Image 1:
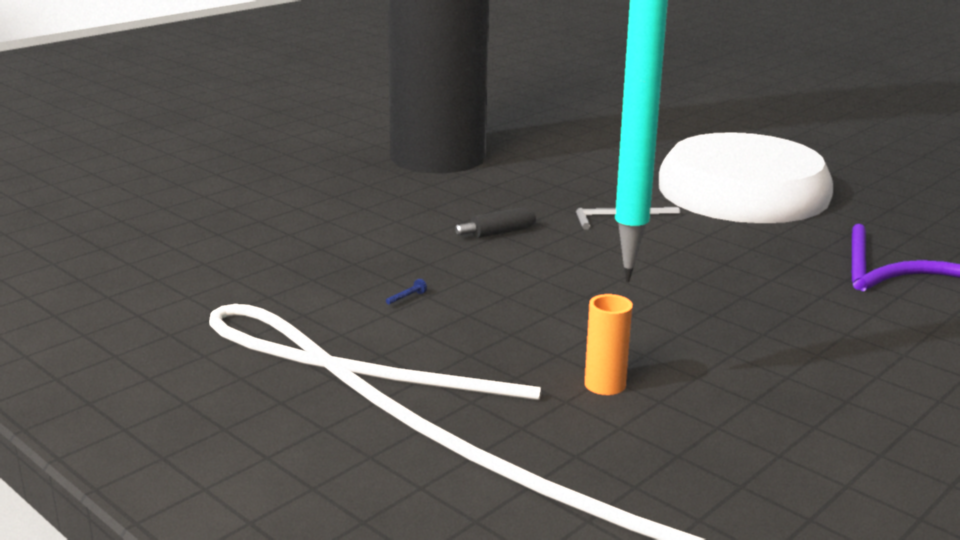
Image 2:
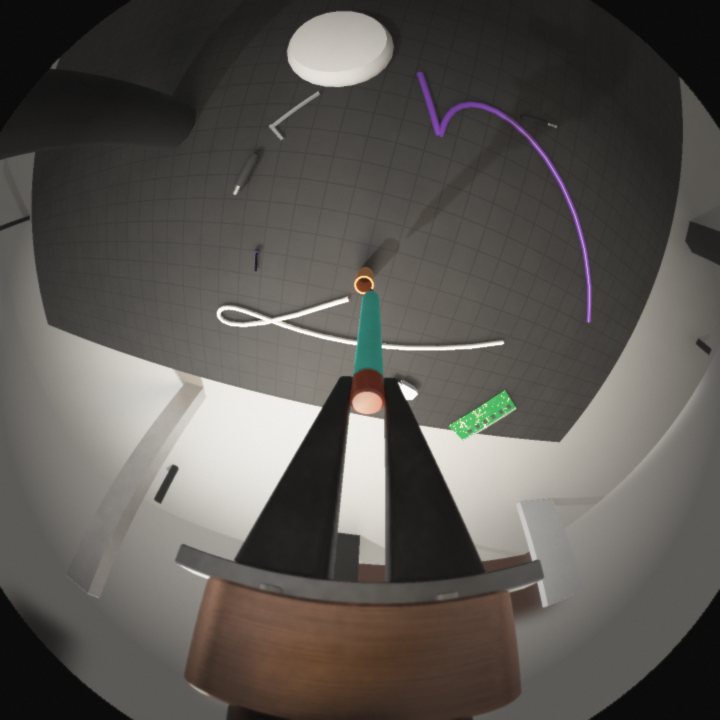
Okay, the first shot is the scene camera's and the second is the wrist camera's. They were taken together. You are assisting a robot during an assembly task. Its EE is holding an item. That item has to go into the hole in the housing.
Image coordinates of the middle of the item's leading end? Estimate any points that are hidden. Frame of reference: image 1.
[627, 281]
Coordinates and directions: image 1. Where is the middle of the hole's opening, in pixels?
[611, 303]
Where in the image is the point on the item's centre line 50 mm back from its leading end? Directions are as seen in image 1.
[636, 161]
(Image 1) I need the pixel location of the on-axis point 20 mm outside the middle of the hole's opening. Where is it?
[614, 258]
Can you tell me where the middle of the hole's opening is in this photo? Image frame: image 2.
[364, 285]
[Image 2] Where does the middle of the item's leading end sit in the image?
[371, 288]
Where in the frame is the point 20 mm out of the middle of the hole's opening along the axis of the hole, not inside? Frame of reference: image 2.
[363, 291]
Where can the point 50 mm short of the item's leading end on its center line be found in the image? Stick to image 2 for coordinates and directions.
[370, 310]
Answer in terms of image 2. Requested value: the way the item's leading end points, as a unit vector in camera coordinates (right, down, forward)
[0.04, -0.53, 0.85]
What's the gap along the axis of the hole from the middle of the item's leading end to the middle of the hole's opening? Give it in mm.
11 mm
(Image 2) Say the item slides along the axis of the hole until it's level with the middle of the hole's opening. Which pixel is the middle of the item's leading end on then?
[371, 285]
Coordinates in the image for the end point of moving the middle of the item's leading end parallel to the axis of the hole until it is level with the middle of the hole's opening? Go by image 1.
[625, 307]
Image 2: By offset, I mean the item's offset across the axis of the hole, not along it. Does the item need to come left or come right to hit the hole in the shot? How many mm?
Left, 6 mm
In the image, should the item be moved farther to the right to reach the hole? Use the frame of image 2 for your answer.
No
